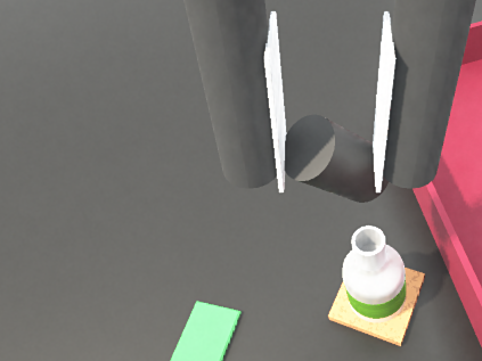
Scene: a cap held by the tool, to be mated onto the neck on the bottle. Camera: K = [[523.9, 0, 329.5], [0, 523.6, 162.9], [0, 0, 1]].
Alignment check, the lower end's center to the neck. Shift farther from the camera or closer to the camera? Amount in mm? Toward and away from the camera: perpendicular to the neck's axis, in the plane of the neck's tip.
closer, 0.5 mm

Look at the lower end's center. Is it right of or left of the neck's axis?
right

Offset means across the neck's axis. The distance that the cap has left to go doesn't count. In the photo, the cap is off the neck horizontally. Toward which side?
The right side

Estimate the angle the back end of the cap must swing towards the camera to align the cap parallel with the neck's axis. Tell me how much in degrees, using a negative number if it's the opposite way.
-15.4

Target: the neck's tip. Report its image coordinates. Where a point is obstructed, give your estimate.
(368, 240)

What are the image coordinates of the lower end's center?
(365, 173)

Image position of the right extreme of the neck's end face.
(384, 237)

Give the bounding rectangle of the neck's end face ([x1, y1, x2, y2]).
[351, 225, 385, 255]

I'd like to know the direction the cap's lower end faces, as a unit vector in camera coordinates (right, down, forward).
[0.59, 0.25, 0.76]

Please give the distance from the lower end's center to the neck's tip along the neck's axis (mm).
33.0 mm

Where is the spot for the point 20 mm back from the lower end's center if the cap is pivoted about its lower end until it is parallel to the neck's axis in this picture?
(358, 120)

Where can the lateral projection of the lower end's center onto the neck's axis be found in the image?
(357, 176)

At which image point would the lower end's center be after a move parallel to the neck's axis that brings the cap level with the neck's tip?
(375, 237)
